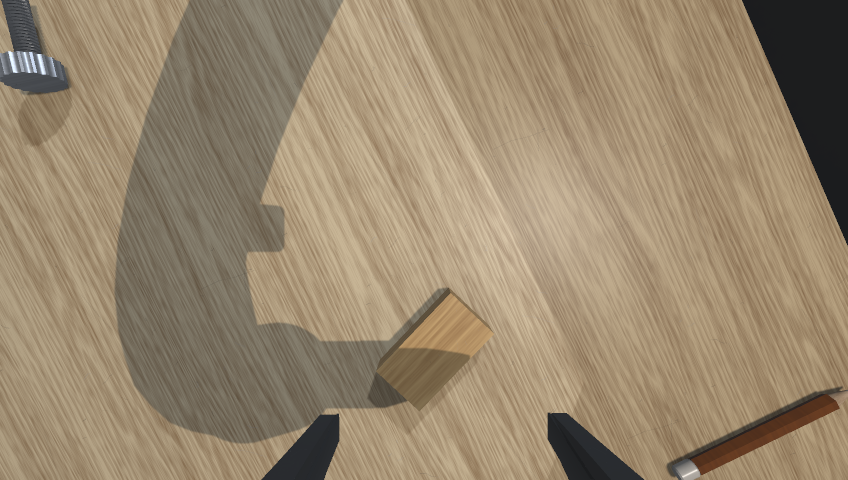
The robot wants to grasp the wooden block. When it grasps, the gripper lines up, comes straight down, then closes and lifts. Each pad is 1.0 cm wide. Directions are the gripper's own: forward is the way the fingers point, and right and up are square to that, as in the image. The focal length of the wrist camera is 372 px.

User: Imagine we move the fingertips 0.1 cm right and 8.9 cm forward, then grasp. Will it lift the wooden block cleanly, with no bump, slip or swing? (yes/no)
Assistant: yes

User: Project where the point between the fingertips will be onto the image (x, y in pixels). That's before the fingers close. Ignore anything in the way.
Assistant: (438, 349)

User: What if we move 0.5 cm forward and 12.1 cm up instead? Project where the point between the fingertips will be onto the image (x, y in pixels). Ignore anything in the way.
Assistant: (440, 112)

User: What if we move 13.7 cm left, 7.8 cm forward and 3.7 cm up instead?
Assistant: (205, 294)

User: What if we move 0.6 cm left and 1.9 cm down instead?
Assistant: (427, 473)
